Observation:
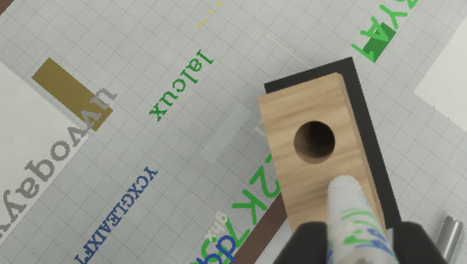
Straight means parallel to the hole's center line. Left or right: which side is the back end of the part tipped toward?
Right

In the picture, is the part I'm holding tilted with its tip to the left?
Yes

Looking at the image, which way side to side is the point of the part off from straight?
Left

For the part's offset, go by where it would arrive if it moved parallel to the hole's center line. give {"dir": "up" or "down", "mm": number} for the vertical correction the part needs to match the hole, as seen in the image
{"dir": "up", "mm": 11.5}

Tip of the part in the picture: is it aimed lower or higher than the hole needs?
lower

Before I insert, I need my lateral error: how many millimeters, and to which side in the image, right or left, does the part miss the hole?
9.0 mm, right

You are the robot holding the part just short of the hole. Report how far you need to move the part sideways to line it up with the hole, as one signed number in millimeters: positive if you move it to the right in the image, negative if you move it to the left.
-9.0 mm

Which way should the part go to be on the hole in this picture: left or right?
left
